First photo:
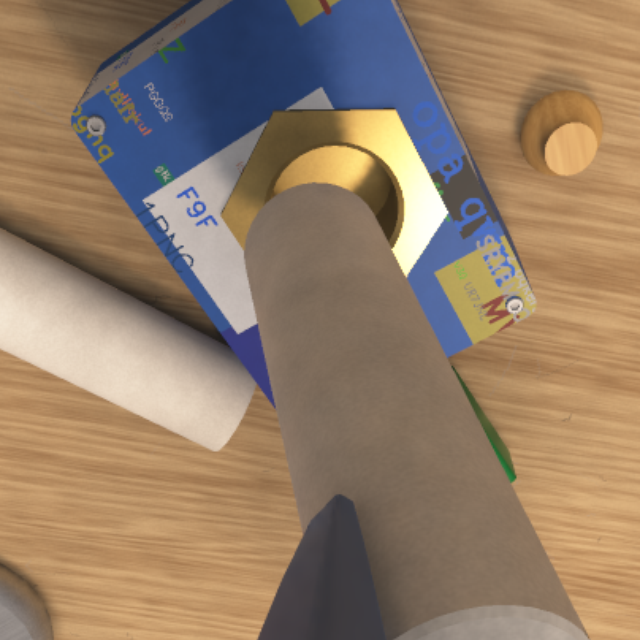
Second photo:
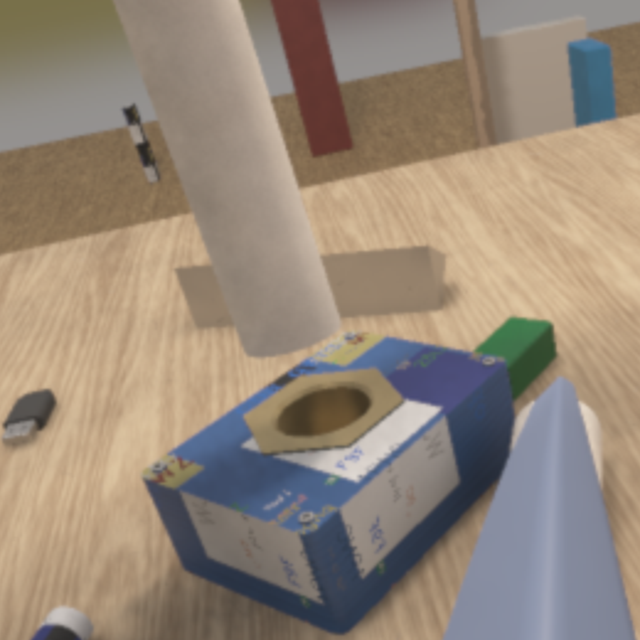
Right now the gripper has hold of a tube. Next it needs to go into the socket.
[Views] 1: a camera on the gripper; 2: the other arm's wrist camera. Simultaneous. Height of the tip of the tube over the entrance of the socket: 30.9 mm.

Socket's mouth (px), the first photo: (334,214)
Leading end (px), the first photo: (313,252)
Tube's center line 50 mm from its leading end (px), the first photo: (351,358)
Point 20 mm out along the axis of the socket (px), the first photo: (336,246)
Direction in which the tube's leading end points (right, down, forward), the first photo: [-0.13, -0.63, 0.77]
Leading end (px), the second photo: (293,337)
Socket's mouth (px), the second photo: (322,407)
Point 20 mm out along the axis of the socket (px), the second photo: (307,357)
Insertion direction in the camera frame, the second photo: [0.14, 0.84, 0.53]
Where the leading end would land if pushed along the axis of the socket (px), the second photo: (318,417)
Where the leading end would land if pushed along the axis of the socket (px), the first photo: (312,201)
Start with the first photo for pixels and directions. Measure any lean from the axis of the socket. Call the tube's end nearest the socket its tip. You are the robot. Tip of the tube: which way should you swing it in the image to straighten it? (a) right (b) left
a
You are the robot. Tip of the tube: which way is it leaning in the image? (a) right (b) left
b
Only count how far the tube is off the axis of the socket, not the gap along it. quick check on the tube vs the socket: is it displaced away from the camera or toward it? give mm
toward the camera, 3 mm
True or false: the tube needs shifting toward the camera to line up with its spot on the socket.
False
